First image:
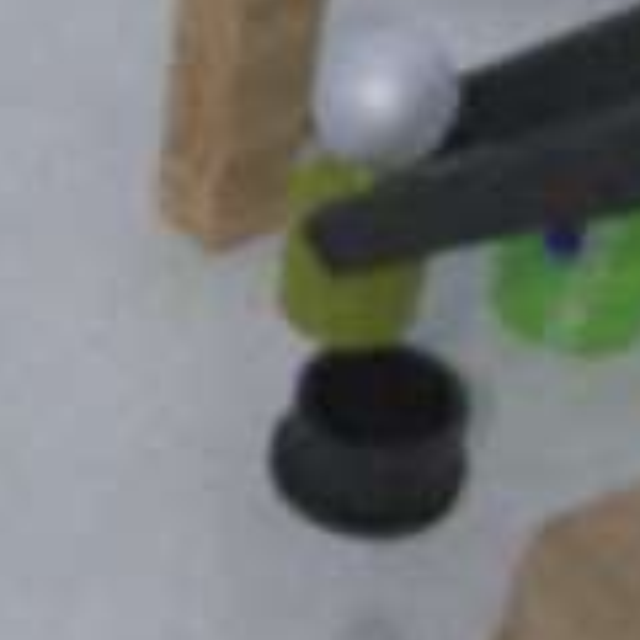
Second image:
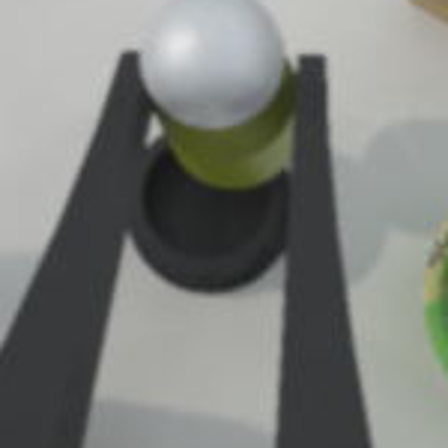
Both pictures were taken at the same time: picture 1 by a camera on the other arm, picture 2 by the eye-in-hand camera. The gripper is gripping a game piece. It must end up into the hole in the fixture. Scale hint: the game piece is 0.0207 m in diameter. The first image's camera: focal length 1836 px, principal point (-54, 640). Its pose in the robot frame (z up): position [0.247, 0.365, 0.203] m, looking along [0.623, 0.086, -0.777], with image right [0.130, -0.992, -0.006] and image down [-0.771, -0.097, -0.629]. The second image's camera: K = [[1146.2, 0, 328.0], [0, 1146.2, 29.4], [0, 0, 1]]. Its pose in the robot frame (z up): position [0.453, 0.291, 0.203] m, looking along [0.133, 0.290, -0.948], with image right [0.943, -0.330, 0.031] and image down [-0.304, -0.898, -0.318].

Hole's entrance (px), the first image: (382, 395)
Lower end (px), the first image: (346, 301)
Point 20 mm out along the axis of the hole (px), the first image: (408, 289)
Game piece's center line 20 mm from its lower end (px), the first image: (366, 190)
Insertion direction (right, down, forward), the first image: [0.01, 0.63, 0.78]
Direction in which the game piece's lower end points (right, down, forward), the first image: [0.03, 0.61, 0.79]
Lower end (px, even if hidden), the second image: (235, 124)
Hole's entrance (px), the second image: (206, 193)
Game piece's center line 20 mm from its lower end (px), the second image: (223, 89)
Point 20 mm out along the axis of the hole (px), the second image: (197, 169)
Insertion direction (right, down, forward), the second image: [-0.03, 0.32, 0.95]
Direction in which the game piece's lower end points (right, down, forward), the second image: [0.01, 0.33, 0.94]
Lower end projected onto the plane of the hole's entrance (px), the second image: (238, 139)
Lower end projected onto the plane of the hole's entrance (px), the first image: (334, 356)

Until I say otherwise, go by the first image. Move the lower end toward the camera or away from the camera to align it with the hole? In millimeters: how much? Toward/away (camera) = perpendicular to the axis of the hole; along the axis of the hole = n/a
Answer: Toward, 7 mm

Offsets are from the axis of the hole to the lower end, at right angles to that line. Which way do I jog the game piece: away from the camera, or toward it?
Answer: toward

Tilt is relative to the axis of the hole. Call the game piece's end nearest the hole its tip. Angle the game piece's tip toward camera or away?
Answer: toward

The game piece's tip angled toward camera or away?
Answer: away

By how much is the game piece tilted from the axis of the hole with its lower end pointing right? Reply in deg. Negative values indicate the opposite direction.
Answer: 1

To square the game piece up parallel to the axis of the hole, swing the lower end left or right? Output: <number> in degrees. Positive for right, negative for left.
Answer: -1

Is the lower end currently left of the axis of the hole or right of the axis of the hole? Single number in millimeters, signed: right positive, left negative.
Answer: -8

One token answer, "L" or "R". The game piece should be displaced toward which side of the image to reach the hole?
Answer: R

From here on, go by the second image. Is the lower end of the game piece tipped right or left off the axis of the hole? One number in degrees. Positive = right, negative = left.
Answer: 2

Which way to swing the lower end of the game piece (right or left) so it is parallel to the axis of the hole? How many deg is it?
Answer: Left, 2°
